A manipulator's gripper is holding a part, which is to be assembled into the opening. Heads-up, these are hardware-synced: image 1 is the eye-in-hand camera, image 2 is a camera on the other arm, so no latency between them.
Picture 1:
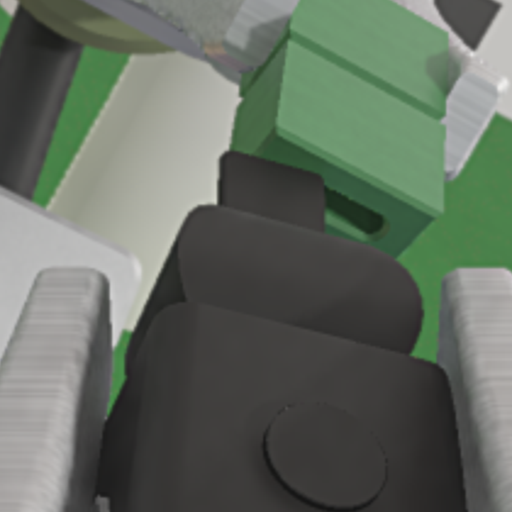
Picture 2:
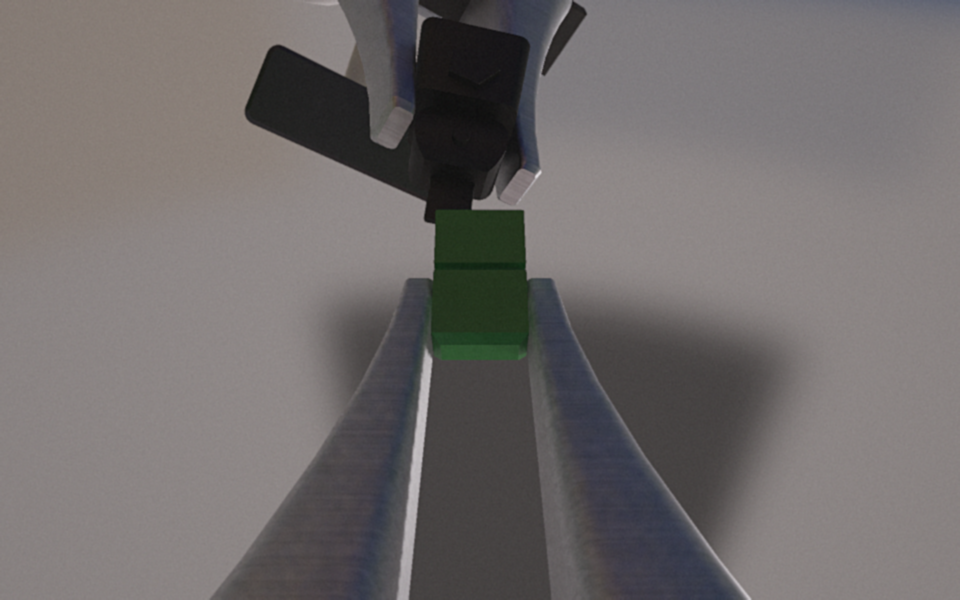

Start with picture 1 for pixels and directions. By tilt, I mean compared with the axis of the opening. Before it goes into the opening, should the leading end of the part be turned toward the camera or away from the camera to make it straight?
away
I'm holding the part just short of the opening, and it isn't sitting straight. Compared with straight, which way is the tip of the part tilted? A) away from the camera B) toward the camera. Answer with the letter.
B
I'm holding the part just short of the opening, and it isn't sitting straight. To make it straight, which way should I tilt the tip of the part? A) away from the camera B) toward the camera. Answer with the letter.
A
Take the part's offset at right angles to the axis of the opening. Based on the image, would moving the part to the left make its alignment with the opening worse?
Yes
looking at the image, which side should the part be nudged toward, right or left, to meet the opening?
right
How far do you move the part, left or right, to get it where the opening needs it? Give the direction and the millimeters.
5 mm right
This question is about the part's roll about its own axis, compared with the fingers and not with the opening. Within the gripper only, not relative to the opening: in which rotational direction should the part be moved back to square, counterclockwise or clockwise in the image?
Counterclockwise
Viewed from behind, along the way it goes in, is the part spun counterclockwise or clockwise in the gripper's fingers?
clockwise
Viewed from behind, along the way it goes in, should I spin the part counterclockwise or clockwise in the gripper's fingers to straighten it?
counterclockwise
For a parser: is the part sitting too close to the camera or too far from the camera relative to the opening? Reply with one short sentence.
It is too close to the camera.
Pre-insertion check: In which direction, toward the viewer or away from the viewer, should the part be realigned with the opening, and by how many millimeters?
Away from the viewer, 3 mm
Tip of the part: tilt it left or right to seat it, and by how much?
Right by 5°
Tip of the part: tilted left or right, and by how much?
Left by 5°
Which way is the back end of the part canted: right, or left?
It's canted right.
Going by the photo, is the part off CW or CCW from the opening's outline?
It's off 11° CCW.
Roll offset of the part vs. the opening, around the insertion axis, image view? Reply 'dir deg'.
ccw 11
